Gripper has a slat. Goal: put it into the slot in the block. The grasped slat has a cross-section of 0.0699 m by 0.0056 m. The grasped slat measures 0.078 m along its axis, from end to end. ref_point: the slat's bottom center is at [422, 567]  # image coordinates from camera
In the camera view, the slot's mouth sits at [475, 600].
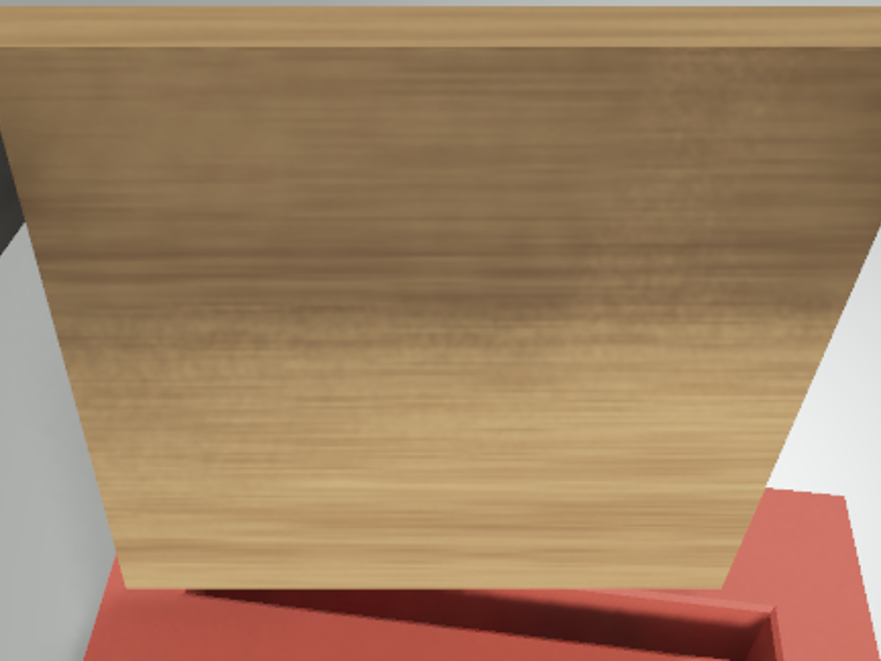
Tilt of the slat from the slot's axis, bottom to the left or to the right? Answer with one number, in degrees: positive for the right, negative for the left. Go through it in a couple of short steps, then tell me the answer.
Bottom at [422, 567]
50 mm back along its center line: [445, 284]
If it were straight, that would be at [445, 284]
The difference has a component of 0.0 px to the right
At about 11.2 px/mm, that's 0.0 / 11.2 = 0.0 mm
Its rear end leans asin(0.0 / 50) = 0° that way
Answer: 0

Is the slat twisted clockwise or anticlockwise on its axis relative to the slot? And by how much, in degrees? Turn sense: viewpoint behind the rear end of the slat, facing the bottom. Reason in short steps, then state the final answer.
Across its bottom, its midline runs from [129, 567] to [715, 567]
Matched to the slot, that would run from [137, 533] to [721, 602]
So it's rolled about 7° anticlockwise
Answer: Anticlockwise, 7°

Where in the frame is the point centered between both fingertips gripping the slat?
[449, 147]

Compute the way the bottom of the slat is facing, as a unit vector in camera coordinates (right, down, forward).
[0.00, 0.74, 0.67]

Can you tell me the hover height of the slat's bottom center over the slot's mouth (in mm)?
5.4 mm

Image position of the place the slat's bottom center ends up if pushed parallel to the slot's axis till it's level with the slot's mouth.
[420, 589]
